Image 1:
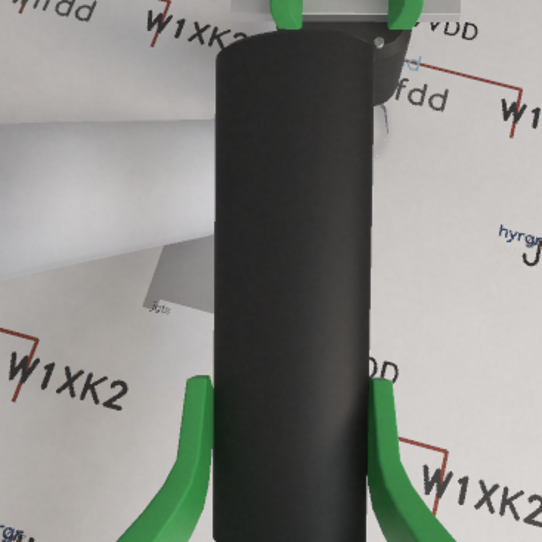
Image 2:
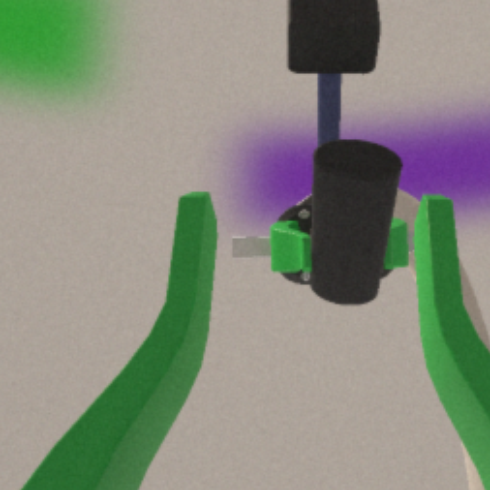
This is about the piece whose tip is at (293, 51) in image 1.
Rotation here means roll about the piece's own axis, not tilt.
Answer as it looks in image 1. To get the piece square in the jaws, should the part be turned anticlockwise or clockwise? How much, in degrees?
Clockwise, 11.5°
